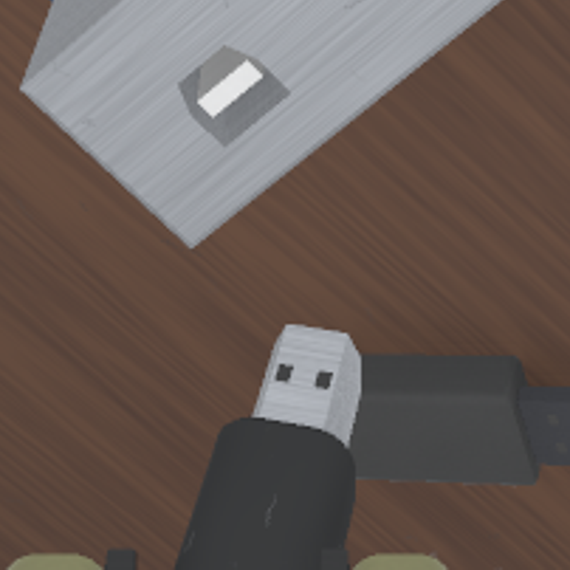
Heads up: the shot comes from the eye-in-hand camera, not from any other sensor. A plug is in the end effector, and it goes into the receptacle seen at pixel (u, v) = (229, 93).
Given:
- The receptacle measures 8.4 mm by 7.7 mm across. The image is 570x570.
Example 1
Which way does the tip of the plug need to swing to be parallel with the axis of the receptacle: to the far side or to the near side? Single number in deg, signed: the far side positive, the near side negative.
13.9

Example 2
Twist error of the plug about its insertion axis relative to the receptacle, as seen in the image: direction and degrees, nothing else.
clockwise 42.2°

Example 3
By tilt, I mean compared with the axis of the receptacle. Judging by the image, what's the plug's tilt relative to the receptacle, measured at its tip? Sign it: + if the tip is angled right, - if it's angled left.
13.1°

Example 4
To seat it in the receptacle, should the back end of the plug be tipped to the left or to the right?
right

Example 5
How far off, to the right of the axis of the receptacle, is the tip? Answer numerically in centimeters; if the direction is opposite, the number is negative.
0.86

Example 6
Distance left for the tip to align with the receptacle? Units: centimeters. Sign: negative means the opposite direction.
0.86

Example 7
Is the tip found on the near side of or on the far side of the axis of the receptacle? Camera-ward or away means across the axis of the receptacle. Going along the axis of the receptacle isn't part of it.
Far side

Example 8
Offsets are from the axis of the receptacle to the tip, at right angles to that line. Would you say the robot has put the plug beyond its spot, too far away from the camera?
Yes
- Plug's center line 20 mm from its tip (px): [265, 547]
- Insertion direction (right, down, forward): [0.00, -0.33, 0.94]
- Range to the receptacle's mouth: 13.9 cm
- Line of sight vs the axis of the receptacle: 26.5°
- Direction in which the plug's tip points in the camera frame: [0.23, -0.53, 0.81]
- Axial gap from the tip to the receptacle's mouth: 0.94 cm
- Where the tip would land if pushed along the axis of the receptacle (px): [316, 295]
